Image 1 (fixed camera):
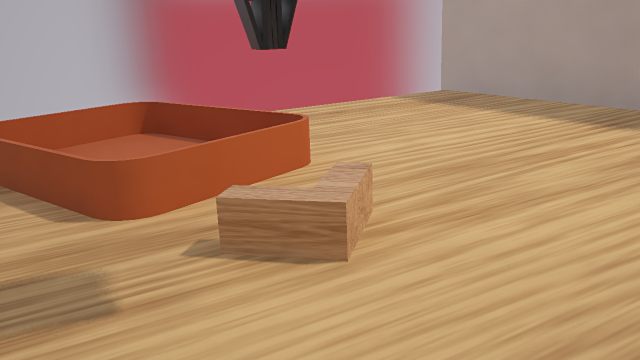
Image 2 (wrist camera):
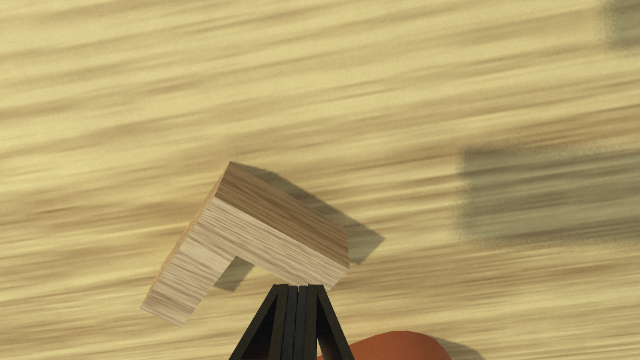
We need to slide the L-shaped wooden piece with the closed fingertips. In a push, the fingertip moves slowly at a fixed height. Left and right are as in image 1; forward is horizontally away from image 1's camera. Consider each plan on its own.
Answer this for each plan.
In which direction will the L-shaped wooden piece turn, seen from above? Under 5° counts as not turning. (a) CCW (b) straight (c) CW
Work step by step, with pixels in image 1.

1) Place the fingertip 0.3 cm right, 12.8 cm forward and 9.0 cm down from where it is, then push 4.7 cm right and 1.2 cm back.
Center of mass: (315, 211)
Path: (297, 173) to (364, 174)
Looking along the push, its line passes 5.0 cm left of the center of mass.
Pushing on the left turns it clockwise.
Answer: c

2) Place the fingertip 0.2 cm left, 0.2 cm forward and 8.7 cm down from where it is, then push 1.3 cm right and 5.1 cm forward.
Center of mass: (315, 211)
Path: (277, 234) to (306, 200)
Looking along the push, its line passes 0.1 cm right of the center of mass.
That leaves almost no lever to turn it.
Answer: b
